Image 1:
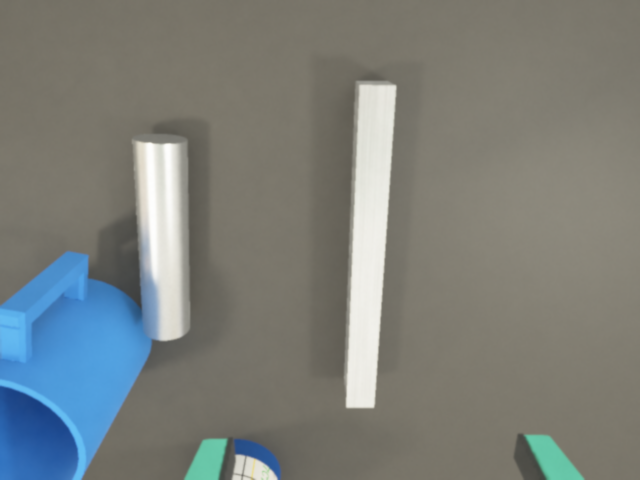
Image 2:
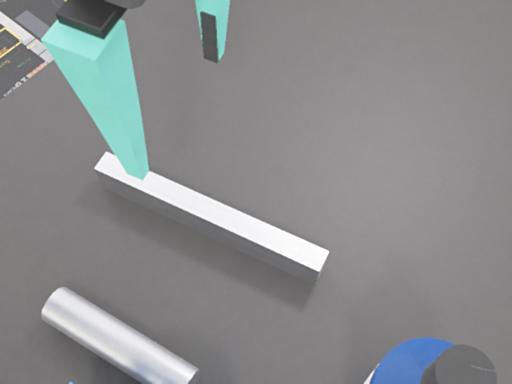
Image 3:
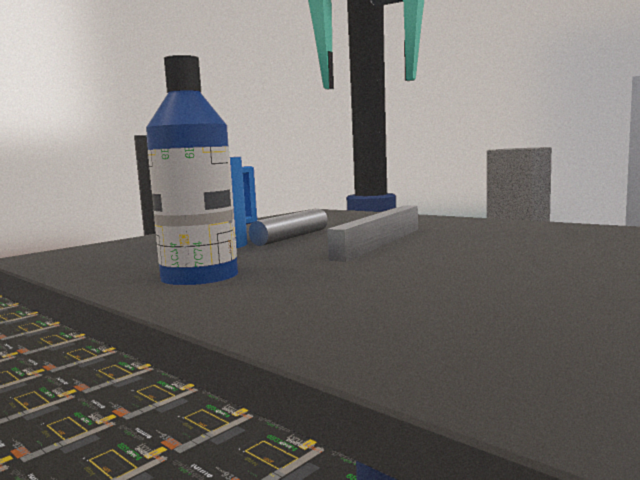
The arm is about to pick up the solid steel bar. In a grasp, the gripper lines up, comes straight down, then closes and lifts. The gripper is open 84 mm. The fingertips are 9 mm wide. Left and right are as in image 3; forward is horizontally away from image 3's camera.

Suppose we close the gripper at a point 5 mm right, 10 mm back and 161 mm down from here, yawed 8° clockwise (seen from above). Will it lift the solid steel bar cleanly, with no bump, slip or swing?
Yes
